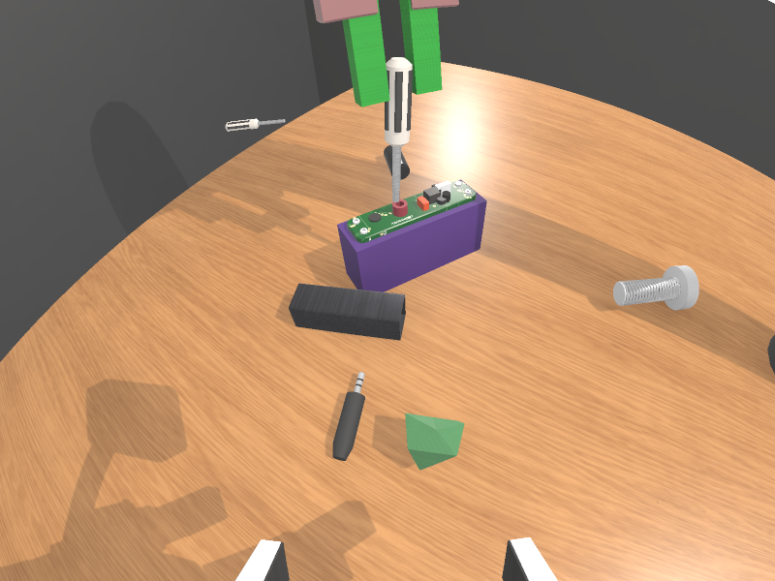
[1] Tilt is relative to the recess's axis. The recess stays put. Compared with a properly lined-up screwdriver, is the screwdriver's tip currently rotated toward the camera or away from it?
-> The tip is rotated 2° toward the camera.
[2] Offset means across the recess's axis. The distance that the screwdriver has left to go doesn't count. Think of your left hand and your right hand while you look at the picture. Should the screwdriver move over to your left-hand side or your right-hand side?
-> It should move over to the right-hand side.
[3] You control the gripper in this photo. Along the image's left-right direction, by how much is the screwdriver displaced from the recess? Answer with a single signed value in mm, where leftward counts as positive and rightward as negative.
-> +2.3 mm
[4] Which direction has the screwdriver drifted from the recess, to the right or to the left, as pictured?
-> It has drifted to the left.
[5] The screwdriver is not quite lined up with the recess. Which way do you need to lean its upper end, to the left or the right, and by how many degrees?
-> To the left, 4°
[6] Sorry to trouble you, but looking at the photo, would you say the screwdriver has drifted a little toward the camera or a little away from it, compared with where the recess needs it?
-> toward
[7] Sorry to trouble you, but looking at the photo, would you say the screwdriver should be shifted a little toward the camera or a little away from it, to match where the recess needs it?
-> away
